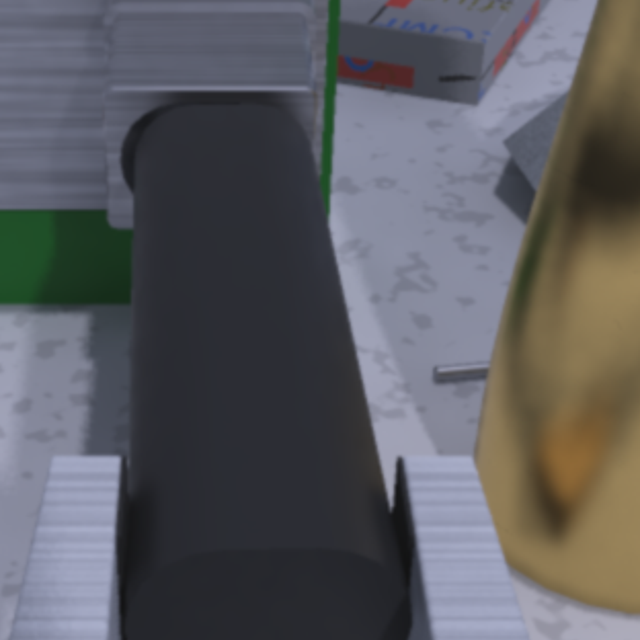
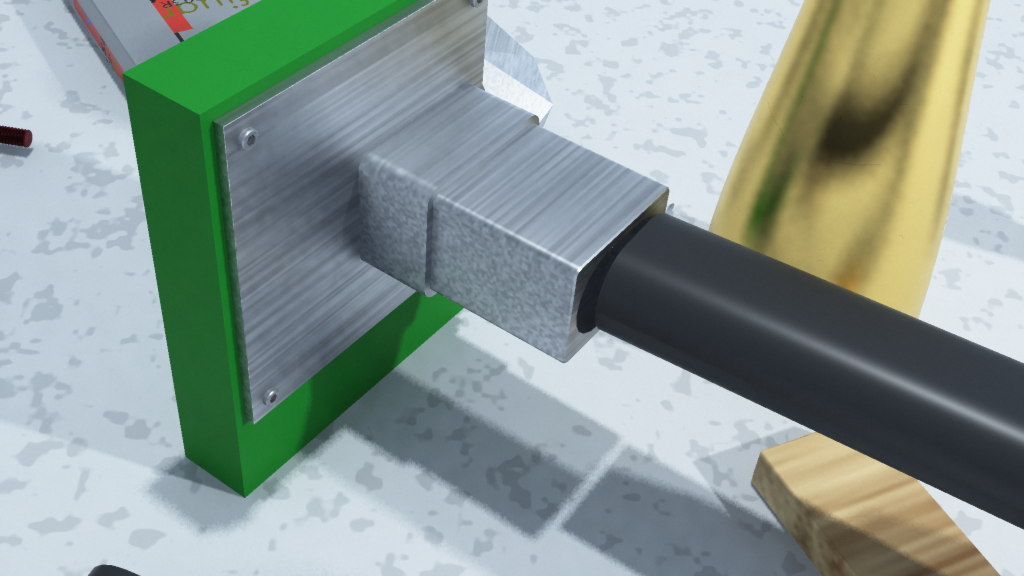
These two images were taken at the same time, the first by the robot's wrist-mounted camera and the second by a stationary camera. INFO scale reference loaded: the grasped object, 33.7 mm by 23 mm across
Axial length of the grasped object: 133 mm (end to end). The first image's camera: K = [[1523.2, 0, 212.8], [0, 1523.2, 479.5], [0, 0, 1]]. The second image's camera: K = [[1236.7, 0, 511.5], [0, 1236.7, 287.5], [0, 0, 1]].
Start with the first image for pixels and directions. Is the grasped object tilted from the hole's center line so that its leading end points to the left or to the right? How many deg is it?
2° left
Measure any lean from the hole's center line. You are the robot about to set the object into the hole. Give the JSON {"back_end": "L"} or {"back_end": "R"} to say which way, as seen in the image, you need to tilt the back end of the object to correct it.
{"back_end": "L"}
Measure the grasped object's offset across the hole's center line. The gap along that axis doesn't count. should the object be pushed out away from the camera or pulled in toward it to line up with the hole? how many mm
pushed out away from the camera, 1 mm
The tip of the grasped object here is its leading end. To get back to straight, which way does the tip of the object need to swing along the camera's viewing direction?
Toward the camera
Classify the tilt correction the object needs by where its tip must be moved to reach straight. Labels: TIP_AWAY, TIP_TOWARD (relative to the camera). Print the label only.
TIP_TOWARD
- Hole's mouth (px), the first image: (209, 161)
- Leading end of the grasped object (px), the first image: (224, 162)
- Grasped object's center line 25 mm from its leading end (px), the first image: (229, 221)
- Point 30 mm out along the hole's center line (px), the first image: (209, 237)
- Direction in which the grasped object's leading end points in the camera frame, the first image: [-0.03, -0.58, 0.82]
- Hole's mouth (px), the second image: (617, 275)
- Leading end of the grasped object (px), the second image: (633, 271)
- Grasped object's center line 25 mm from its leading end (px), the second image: (731, 315)
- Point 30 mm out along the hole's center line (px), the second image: (733, 334)
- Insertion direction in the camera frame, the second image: [-0.81, -0.44, 0.39]
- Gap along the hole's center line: 2 mm
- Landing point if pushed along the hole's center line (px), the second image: (624, 266)
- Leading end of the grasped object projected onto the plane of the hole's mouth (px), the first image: (224, 157)
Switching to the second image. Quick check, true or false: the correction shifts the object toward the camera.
True
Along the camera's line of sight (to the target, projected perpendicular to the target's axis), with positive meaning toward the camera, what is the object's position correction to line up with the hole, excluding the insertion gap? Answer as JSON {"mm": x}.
{"mm": 1}
